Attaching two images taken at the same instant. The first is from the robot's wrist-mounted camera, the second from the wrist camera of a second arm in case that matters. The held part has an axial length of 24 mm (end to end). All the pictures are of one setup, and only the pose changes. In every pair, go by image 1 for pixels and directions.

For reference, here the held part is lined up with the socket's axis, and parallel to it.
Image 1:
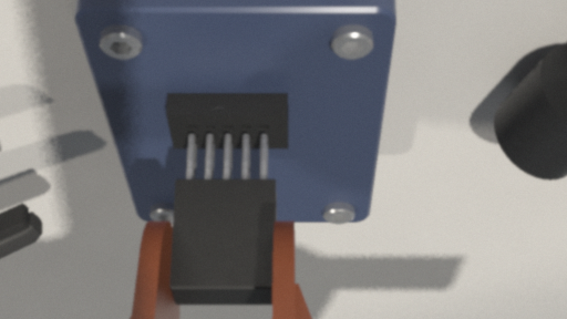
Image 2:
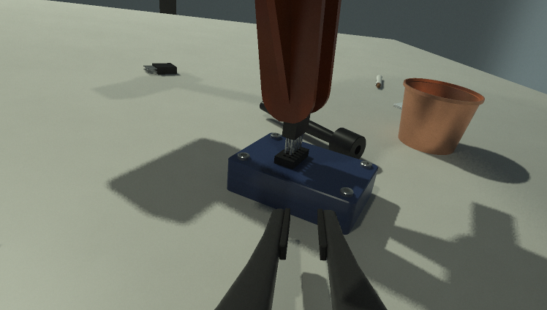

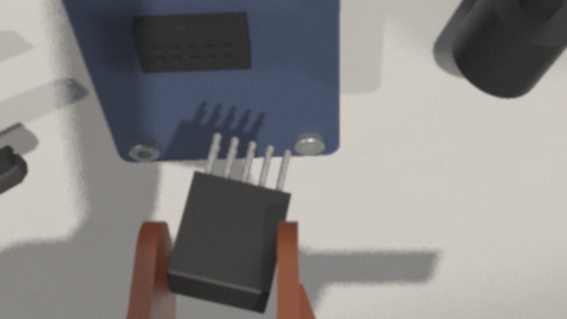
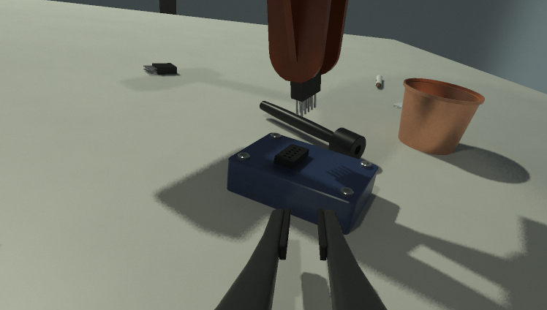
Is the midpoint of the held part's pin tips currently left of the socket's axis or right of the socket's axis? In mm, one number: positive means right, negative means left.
9
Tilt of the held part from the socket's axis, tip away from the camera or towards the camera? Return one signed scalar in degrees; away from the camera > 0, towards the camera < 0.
3.3
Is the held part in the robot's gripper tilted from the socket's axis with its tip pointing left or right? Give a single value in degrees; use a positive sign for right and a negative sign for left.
11.3
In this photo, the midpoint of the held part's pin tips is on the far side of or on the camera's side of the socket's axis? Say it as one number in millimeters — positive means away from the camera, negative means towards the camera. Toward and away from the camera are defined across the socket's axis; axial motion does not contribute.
-1
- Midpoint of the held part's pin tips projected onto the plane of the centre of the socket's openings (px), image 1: [251, 50]
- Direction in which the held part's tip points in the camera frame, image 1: [0.17, -0.86, 0.48]

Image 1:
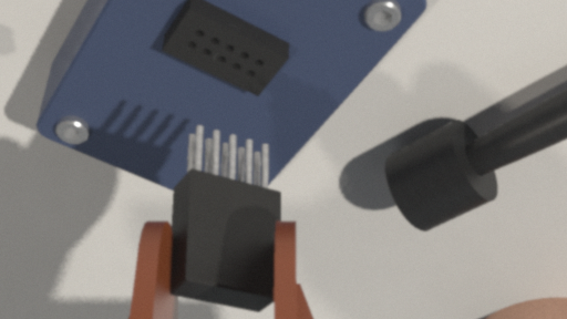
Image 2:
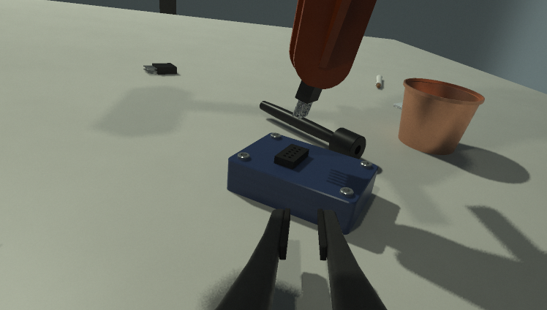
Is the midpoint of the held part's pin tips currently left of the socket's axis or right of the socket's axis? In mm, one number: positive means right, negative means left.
2
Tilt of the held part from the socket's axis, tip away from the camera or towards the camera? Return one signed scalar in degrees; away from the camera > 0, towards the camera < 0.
-13.6
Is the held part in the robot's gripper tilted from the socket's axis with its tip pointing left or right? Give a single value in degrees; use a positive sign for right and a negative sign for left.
-3.2
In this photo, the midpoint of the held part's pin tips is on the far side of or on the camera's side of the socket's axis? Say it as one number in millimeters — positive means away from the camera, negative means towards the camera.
1
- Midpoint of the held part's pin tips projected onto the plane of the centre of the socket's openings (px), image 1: [236, 61]
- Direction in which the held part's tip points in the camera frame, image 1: [0.00, -0.92, 0.39]

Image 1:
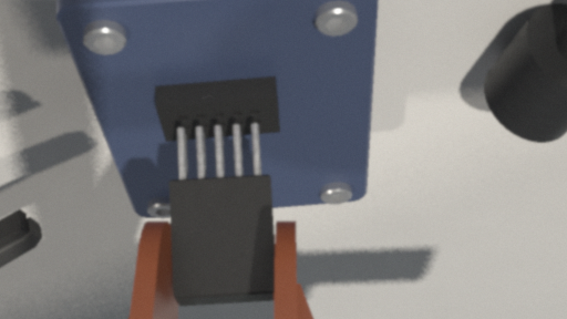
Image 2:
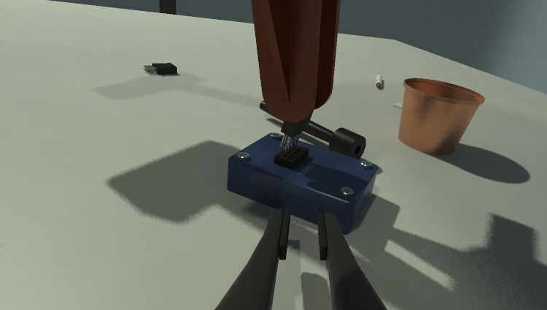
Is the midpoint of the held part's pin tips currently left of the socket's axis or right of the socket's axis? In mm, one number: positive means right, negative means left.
0
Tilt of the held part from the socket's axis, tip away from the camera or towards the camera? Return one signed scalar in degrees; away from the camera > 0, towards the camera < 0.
-11.6
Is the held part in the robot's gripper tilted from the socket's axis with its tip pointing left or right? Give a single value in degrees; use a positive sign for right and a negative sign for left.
0.0
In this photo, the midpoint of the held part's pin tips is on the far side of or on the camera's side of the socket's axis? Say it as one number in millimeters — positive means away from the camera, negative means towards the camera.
-2
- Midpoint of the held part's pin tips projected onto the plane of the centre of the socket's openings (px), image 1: [217, 111]
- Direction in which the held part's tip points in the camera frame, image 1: [-0.06, -0.98, 0.19]

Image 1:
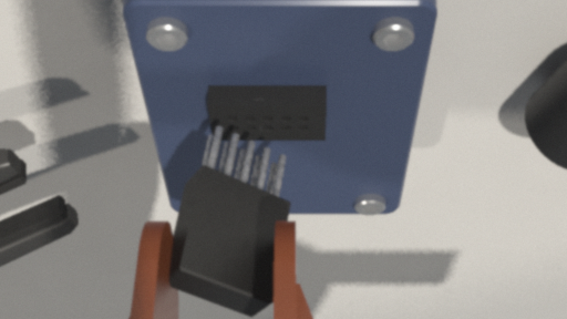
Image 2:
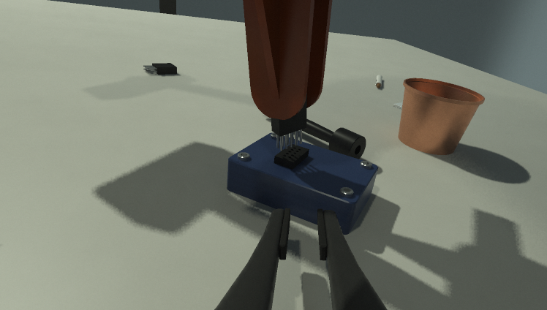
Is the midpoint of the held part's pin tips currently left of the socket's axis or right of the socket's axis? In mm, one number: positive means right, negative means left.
-3
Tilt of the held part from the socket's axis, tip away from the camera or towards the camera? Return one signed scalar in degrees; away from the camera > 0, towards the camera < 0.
4.2
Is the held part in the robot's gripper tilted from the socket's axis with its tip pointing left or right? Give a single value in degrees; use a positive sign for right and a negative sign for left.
8.5
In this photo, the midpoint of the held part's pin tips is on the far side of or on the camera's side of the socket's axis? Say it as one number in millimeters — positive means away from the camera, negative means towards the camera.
-1
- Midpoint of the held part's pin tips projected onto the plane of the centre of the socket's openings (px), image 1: [248, 121]
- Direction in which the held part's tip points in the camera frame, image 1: [0.14, -0.88, 0.46]

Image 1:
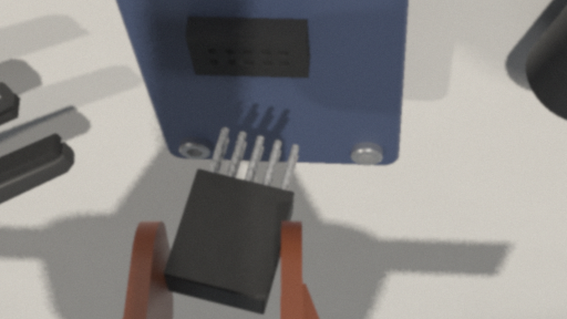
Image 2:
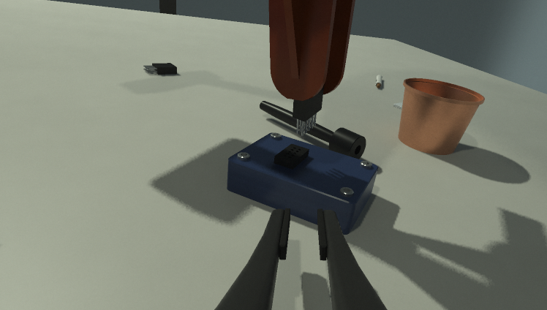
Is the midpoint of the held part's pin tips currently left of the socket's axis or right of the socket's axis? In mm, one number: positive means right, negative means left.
3
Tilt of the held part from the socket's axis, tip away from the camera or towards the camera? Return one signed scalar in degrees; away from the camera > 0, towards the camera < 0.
-1.8
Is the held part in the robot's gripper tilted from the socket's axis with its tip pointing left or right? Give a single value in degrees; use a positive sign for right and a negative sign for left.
9.8
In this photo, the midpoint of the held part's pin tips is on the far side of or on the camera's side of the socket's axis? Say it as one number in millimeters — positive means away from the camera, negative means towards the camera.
3
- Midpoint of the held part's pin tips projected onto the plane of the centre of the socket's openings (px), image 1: [267, 73]
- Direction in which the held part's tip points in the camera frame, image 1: [0.24, -0.90, 0.36]
